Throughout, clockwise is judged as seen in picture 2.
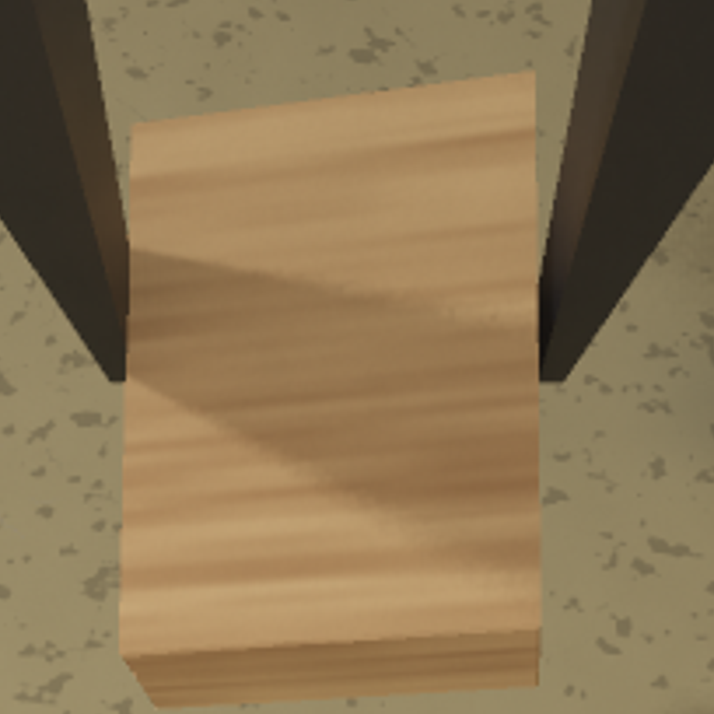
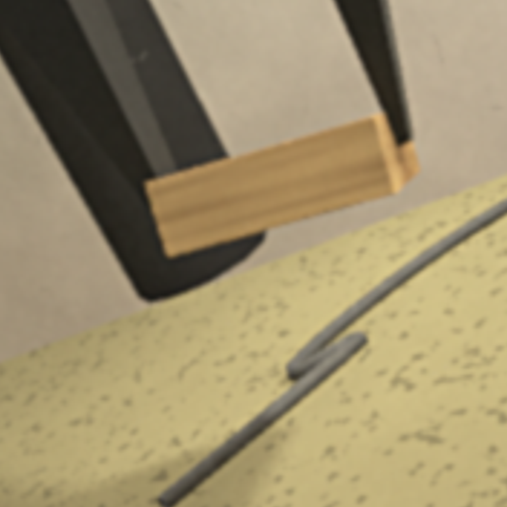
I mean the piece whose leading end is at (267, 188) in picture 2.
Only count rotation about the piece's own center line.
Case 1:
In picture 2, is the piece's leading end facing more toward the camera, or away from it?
Toward
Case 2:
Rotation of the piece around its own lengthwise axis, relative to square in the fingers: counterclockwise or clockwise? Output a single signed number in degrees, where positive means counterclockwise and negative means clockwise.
-8
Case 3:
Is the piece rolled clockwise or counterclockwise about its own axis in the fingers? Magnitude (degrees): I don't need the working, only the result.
Clockwise, 8°
